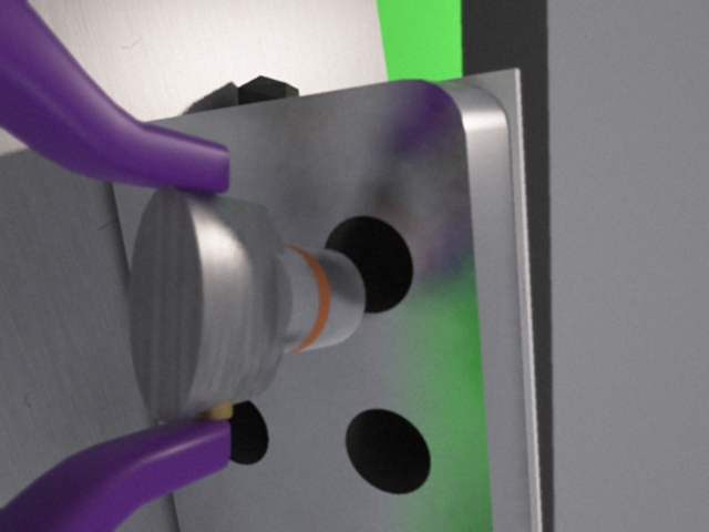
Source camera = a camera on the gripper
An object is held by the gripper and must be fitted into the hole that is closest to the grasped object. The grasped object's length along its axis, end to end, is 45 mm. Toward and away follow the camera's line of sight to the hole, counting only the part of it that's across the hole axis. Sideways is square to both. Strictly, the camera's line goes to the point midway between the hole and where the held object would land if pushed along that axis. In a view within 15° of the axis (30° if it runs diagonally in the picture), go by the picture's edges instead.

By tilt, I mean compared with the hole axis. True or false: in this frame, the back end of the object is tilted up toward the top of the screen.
True
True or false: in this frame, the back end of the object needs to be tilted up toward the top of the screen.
False
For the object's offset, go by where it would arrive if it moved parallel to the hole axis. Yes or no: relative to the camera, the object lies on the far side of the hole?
Yes
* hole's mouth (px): [366, 265]
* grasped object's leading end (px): [327, 297]
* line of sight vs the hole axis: 29°
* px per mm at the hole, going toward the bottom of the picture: 4.8
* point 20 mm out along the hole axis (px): [318, 291]
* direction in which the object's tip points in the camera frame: [0.47, 0.02, 0.88]
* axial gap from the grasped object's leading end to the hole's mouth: 6 mm
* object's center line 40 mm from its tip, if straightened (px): [196, 371]
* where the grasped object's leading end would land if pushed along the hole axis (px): [341, 289]
